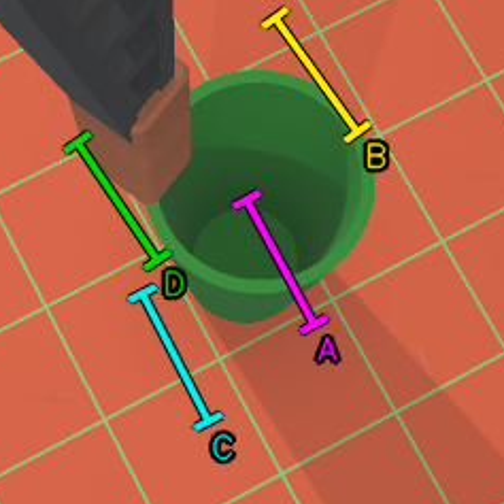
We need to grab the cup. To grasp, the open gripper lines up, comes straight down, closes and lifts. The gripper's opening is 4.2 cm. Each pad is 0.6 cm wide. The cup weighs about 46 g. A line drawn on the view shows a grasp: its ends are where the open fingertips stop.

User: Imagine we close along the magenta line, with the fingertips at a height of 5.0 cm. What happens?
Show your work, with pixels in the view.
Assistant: Open fingertips: (246, 199) and (314, 324)
Way in: clear.
The fingers overlap it by 3.9 cm from their tips.
Width at the pads: 0.4 cm
Once gripped, the pads press on it head-on.
Weight: about 46 g
Center of mass: (250, 227), 2.7 cm horizontally from the middle of where it's gripped
The pads can hold that.
Answer: It's held firmly, and lifts cleanly.
